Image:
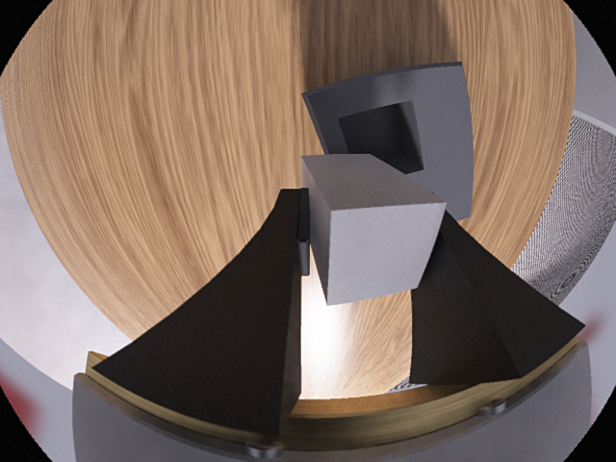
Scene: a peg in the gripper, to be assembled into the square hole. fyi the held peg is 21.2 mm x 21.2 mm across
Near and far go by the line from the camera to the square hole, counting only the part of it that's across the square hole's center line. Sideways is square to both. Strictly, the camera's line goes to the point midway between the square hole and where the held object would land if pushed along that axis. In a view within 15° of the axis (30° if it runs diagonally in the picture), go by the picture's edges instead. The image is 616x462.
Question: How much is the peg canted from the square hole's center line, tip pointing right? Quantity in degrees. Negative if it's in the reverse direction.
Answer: -10.8
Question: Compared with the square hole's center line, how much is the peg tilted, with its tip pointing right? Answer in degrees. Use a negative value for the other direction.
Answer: -10.8
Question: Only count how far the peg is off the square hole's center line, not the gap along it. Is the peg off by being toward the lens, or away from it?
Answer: Away from the lens, 2.7 mm.
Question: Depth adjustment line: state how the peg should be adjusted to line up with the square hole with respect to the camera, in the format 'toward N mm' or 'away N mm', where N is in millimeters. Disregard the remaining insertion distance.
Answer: toward 2.7 mm
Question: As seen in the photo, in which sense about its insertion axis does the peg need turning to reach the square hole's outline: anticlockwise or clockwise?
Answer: anticlockwise
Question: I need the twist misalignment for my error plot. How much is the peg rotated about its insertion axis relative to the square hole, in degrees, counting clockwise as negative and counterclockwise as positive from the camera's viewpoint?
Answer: -19.3°
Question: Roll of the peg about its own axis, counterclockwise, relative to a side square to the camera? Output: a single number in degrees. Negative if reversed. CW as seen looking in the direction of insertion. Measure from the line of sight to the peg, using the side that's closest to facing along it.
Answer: -35.5
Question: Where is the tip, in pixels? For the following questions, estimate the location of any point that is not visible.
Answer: (335, 187)
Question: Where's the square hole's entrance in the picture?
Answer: (385, 144)
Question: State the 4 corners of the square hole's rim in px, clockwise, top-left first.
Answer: (337, 118), (412, 100), (423, 169), (359, 187)
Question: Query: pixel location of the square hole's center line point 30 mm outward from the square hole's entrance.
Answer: (429, 184)
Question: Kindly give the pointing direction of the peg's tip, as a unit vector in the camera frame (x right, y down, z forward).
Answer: [-0.15, -0.53, 0.83]
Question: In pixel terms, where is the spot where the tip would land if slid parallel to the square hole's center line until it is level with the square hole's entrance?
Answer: (334, 182)
